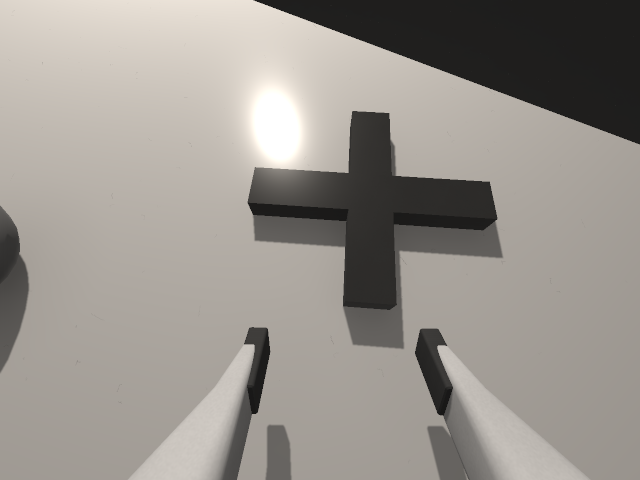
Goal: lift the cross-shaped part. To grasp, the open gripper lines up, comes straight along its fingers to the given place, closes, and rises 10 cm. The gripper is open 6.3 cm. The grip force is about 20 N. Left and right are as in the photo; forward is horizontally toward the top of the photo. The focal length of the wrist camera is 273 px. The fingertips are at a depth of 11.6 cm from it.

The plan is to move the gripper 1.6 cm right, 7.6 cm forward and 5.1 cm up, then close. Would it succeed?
No.

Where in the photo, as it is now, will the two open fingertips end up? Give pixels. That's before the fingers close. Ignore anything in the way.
(306, 112) and (477, 113)

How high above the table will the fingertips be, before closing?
7.9 cm
